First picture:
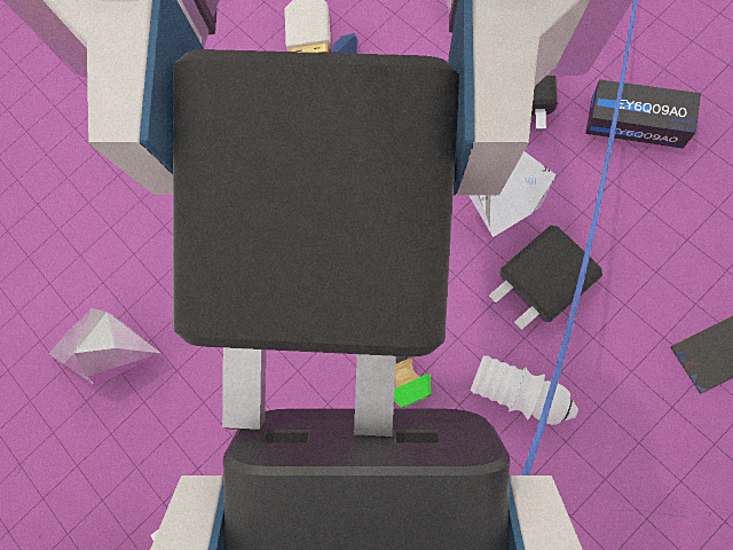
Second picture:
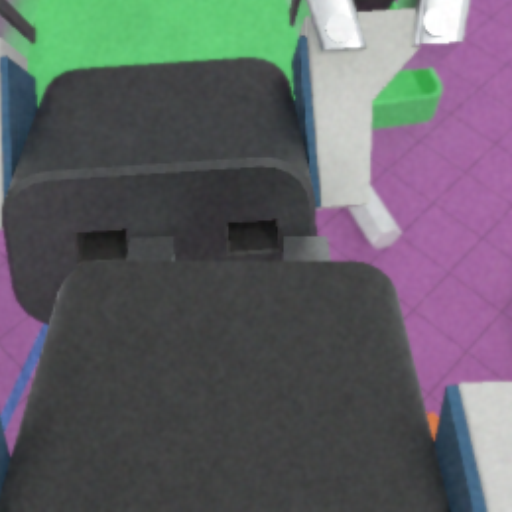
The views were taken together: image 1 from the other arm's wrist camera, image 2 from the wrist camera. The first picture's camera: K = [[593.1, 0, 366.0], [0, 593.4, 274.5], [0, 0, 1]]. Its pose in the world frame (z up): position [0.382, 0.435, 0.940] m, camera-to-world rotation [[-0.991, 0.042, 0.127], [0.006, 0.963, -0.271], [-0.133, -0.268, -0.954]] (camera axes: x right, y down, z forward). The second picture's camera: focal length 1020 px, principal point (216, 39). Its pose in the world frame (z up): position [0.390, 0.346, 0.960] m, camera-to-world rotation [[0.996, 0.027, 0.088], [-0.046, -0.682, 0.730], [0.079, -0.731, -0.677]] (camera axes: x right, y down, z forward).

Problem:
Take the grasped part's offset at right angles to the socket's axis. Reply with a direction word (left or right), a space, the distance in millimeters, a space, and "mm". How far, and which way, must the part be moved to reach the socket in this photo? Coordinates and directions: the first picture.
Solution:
right 7 mm
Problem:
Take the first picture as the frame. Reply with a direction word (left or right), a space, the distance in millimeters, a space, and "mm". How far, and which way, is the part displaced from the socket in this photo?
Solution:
left 7 mm
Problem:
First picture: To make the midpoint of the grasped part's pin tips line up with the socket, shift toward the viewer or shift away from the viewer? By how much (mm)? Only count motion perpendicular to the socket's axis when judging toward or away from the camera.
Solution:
1 mm toward
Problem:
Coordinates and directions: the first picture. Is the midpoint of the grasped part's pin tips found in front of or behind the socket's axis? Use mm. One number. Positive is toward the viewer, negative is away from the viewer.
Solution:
-1
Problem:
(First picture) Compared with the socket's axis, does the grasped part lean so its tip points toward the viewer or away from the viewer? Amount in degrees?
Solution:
0°
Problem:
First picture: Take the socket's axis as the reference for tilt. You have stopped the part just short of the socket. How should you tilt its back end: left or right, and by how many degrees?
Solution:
Left, 2°
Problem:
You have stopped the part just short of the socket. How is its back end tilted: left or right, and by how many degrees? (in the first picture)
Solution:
Right, 2°
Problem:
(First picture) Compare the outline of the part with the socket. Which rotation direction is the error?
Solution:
Clockwise
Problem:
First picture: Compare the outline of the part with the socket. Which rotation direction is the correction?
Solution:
Counterclockwise
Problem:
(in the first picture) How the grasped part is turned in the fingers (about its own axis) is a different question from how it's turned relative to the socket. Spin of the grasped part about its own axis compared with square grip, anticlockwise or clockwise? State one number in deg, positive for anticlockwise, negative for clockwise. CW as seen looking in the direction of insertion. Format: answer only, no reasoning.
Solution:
0
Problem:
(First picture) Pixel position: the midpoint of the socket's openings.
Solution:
(351, 436)
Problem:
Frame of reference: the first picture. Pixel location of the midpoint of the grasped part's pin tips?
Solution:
(308, 430)
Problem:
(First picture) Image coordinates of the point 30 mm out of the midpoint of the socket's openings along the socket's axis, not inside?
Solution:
(351, 258)
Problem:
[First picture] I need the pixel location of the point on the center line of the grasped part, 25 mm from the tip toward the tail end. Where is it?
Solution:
(312, 283)
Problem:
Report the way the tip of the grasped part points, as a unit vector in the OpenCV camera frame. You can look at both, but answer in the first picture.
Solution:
[-0.04, 0.99, 0.12]
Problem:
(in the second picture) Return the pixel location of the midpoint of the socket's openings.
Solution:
(177, 242)
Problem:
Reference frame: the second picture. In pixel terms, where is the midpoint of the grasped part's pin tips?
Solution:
(228, 246)
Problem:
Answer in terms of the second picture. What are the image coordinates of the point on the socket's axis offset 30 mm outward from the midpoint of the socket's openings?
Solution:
(172, 377)
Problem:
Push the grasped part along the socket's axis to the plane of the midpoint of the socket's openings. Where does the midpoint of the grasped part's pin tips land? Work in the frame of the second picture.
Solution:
(228, 244)
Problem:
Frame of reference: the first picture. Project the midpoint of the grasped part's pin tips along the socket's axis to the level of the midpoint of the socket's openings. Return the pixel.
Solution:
(308, 434)
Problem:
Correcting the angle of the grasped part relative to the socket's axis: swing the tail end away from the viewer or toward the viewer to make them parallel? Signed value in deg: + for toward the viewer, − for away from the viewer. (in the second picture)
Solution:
0
